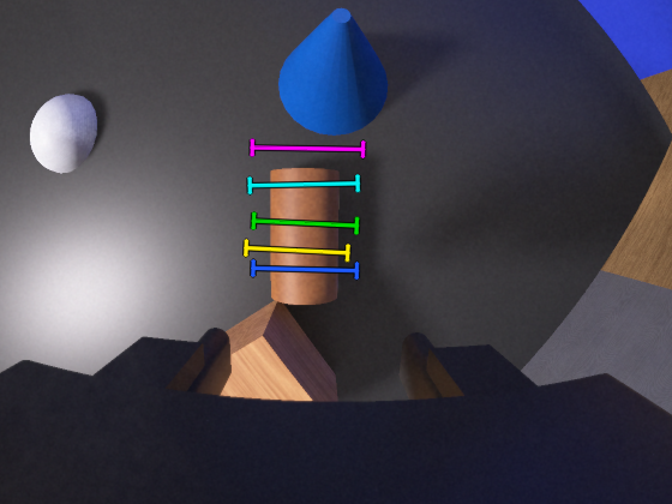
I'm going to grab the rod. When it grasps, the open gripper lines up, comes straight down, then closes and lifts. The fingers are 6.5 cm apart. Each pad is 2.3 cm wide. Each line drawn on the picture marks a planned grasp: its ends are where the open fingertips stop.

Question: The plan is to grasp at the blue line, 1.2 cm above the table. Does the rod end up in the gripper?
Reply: Yes.
